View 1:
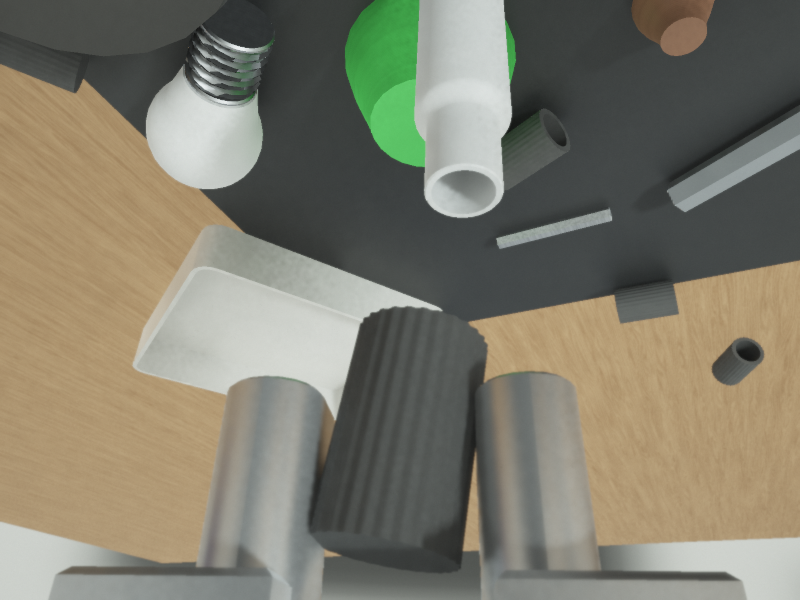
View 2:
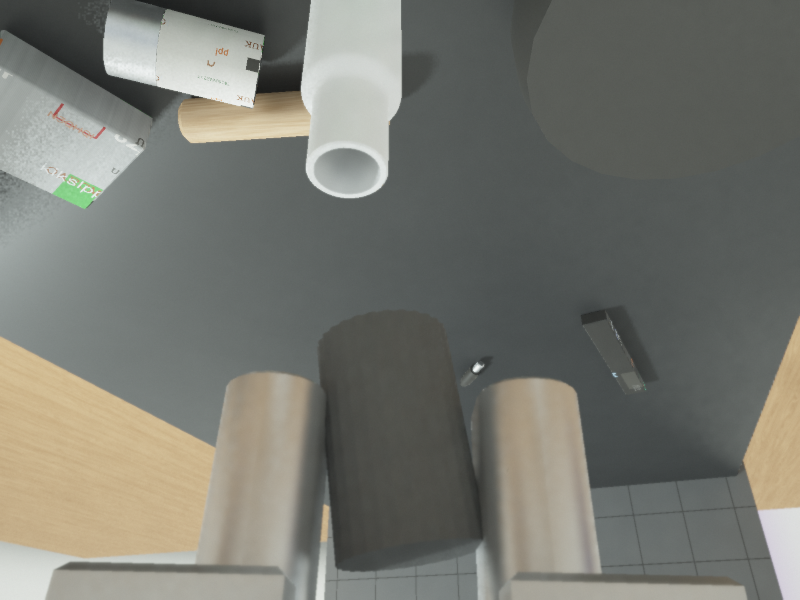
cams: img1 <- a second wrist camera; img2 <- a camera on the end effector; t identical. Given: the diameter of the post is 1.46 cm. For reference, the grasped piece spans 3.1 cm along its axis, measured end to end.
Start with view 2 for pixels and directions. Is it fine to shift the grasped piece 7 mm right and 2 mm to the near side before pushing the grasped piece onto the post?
No. That move goes the wrong way. Swing the grasped piece's tail end 8° left, pivoting on its leading end. Move the grasped piece 7 mm left and 2 mm to the near side. Then guide it straight on.
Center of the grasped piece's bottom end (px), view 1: (422, 341)
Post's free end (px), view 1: (463, 193)
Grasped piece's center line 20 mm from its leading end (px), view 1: (398, 468)
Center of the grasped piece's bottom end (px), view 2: (382, 342)
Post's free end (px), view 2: (347, 172)
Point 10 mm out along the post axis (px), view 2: (344, 216)
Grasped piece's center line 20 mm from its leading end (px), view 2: (400, 470)
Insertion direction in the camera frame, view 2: [0.00, -0.86, 0.52]
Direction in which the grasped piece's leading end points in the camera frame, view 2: [-0.14, -0.85, 0.51]
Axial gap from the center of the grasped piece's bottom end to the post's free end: 32 mm
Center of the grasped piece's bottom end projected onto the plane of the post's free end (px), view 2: (384, 183)
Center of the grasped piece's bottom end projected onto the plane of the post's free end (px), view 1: (427, 183)

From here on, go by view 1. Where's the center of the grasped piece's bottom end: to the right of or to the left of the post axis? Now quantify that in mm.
7 mm left
